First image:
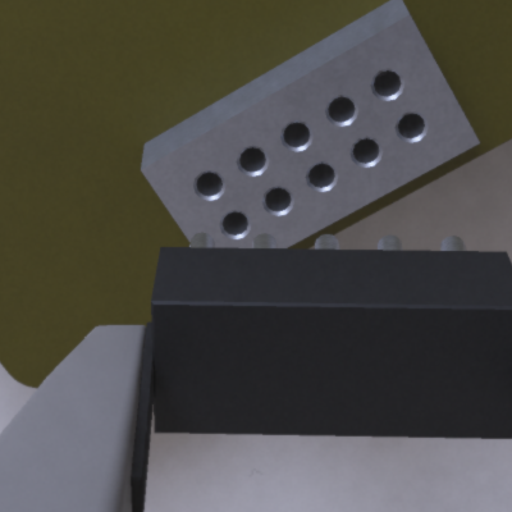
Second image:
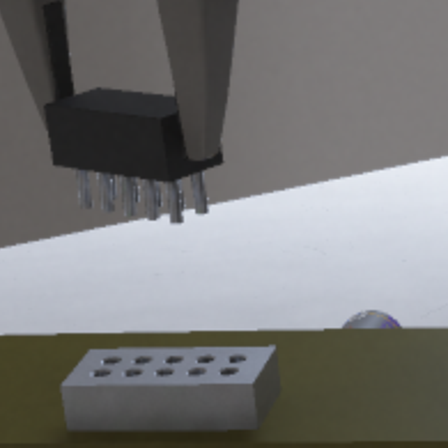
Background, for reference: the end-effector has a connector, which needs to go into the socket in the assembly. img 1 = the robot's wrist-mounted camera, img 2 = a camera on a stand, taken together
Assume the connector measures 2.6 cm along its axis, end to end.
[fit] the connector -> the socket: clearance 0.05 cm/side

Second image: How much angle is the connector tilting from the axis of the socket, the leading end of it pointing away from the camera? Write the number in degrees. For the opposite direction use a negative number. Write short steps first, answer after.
If it were straight, the connector would be seen about 73° from end-on
It's seen about 75° from end-on
Its back end leans 75 - 73 = 2° farther from the camera, so its leading end points closer to the camera
Answer: -2
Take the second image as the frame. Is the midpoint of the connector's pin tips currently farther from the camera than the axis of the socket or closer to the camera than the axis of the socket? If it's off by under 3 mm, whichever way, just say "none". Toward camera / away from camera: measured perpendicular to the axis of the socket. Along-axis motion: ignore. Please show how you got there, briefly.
The second image: leading end at (143, 210), socket at (169, 365)
The first image: leading end at (325, 273), socket at (309, 156)
Let g be the gap along the axis, d the offset away from the second image's camera, and s the offset to the right in the second image
s ≈ -1.0 mm
In the second image it looks 36.9 mm out along the axis: 0.94 g + 0.35 d = 36.9
In the first image it looks 15.2 mm out along the axis: 0.36 g - 0.73 d - 0.58 s = 15.2
Solving: g = 39.5 mm, d = -0.6 mm
Answer: none
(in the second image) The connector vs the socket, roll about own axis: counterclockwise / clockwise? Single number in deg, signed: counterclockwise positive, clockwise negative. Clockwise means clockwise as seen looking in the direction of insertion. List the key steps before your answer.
Across its leading end, its midline runs from (126, 216) to (160, 203)
Matched to the socket, that would run from (137, 216) to (150, 203)
So it's rolled about 31° clockwise
Answer: -31
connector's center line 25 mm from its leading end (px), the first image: (336, 369)
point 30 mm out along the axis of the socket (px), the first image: (323, 236)
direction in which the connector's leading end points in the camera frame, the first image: [0.03, -0.44, 0.90]
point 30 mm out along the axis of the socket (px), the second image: (153, 248)
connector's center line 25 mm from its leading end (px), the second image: (128, 105)
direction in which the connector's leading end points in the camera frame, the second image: [0.12, 0.92, 0.38]
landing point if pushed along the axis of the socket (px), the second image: (165, 366)
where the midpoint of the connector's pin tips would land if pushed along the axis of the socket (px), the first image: (306, 162)
